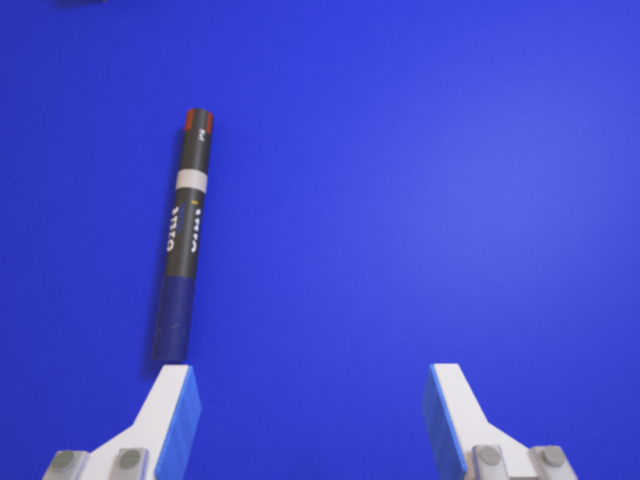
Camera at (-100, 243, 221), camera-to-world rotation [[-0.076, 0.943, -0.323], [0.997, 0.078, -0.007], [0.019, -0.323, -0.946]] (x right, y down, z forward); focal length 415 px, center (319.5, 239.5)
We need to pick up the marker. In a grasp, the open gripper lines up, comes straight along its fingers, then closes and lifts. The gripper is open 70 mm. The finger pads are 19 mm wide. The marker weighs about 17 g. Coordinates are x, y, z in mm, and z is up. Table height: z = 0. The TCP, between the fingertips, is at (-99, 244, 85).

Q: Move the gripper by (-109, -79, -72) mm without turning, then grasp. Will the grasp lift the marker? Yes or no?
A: Yes

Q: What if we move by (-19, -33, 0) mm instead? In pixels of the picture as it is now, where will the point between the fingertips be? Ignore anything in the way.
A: (215, 316)

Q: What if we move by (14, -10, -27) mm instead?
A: (281, 424)

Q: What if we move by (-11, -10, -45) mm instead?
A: (290, 355)
